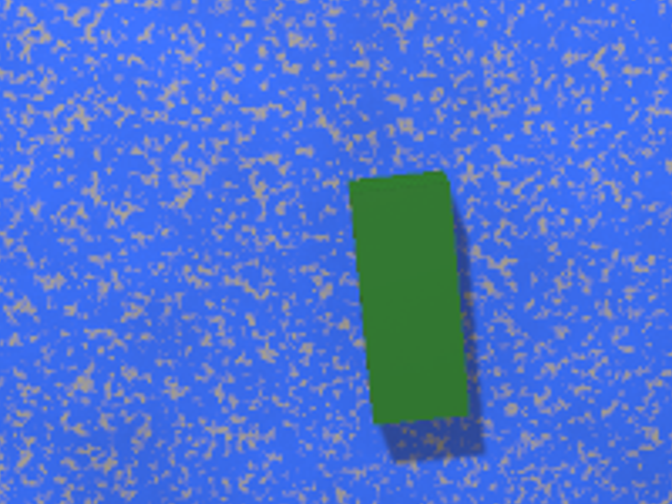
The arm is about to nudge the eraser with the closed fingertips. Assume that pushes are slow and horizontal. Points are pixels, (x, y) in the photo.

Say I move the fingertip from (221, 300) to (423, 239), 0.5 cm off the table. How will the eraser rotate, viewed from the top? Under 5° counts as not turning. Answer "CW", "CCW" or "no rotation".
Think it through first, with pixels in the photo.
In the photo, it goes mostly right.
The center of mass is at (408, 297).
The push's line passes above the center of mass.
Pushing right, above the center of mass, turns it clockwise.
Answer: CW
